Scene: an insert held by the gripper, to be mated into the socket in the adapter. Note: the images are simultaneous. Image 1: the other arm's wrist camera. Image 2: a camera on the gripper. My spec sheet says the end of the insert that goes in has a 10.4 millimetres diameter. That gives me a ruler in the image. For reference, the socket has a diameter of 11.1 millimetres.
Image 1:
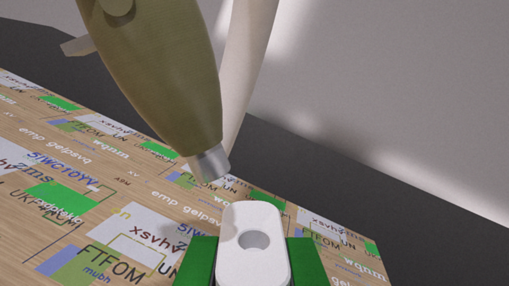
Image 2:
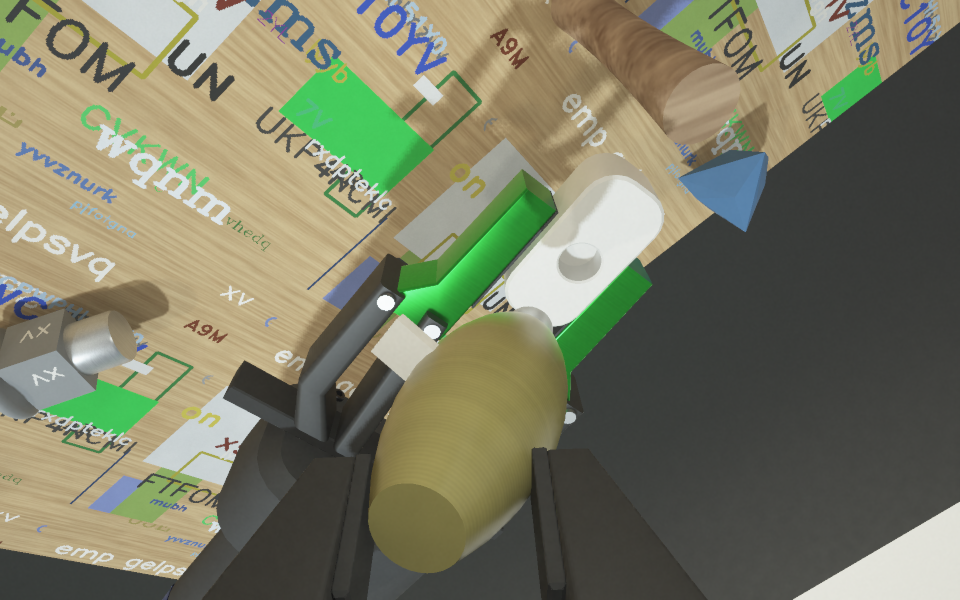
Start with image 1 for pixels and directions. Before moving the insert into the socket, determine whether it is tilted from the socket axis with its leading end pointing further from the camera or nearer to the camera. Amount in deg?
Nearer, 5°
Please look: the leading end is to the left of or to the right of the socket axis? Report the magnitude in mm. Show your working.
Leading end at (213, 174), socket at (254, 239)
Gap along the axis ≈ 29.5 mm
Pushed straight in, it lands at (217, 257)
Its miss has a component of 37.1 px to the left
Scale that way ≈ 3.04 px/mm
Offset = 37.1 / 3.04 = 12.2 mm
=> Left, 12.2 mm
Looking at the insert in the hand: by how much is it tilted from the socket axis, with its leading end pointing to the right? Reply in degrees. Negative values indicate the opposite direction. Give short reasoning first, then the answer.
Leading end at (213, 174)
30 mm back along its center line: (167, 69)
If it were straight, that would be at (209, 62)
The difference has a component of 43.5 px to the left
At about 4.17 px/mm, that's 43.5 / 4.17 = 10.4 mm
Its tail end leans asin(10.4 / 30) = 20° that way, so its leading end points to the right
=> +20
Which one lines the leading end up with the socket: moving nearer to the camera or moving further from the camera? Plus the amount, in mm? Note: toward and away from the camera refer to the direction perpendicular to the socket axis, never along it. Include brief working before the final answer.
Image 1: leading end at (213, 174), socket at (254, 239)
Image 2: leading end at (529, 328), socket at (580, 263)
Let g be the gap along the axis, d the offset away from image 1's camera, and s the offset to the right in image 1
s ≈ -12.2 mm
In image 1 it looks 16.9 mm out along the axis: 0.77 g + 0.64 d + 0.05 s = 16.9
In image 2 it looks 11.0 mm out along the axis: 0.5 g - 0.55 d + 0.67 s = 11.0
Solving: g = 29.5 mm, d = -8.1 mm
=> Further, 8.1 mm
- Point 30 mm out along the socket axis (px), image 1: (255, 160)
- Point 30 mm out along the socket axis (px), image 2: (596, 331)
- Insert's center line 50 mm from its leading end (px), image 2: (467, 439)
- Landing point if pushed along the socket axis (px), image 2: (523, 262)
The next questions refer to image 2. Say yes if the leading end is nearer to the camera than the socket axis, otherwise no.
Yes
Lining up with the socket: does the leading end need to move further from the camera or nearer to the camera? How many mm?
Further, 3.3 mm
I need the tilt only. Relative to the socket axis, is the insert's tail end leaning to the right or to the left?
Left
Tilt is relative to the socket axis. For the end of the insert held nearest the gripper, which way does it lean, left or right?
left
